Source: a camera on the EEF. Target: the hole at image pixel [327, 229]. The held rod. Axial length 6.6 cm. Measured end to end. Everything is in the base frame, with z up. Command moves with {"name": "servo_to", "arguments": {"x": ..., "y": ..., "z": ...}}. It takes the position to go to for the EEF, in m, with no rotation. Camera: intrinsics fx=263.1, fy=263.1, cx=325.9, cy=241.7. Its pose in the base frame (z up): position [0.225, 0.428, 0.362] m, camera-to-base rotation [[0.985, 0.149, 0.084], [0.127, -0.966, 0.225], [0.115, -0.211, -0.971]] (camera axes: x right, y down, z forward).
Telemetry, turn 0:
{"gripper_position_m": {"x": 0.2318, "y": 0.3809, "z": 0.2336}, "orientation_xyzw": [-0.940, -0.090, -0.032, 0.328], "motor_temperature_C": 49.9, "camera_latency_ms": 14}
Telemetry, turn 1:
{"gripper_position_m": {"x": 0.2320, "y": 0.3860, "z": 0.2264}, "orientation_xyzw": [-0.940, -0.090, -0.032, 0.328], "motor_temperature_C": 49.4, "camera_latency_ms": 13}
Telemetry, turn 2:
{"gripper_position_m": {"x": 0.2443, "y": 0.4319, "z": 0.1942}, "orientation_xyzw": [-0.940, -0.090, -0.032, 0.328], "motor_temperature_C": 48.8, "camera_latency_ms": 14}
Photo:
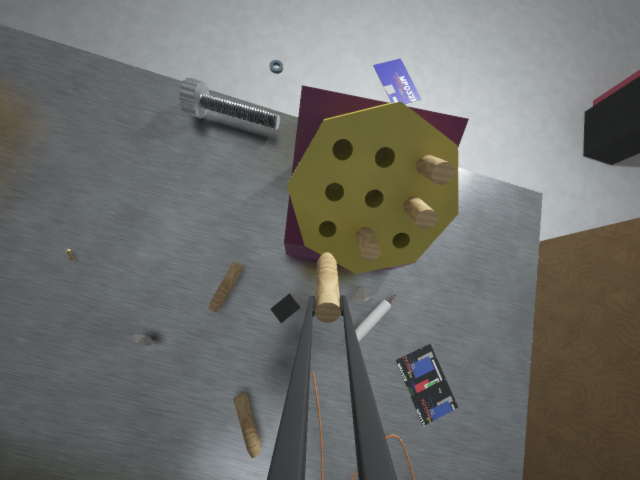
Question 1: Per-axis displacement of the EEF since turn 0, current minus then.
{"x": 0.0125, "y": 0.0510, "z": -0.0394}
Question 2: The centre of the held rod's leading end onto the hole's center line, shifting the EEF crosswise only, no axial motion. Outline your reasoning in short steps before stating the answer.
Now at {"x": 0.2443, "y": 0.4319, "z": 0.1942}
Move by {"x": -0.0015, "y": 0.0117, "z": 0.0093}
x: 0.2443 - 0.0015 = 0.2428
y: 0.4319 + 0.0117 = 0.4436
z: 0.1942 + 0.0093 = 0.2035
Answer: {"name": "servo_to", "arguments": {"x": 0.2428, "y": 0.4436, "z": 0.2035}}
